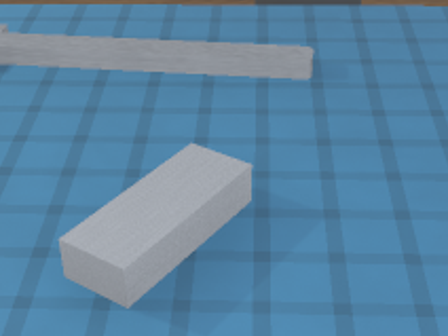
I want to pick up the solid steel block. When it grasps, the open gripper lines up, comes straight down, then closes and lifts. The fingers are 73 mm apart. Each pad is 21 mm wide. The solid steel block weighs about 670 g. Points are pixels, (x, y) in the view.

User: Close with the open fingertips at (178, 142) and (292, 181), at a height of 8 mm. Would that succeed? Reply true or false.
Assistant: false
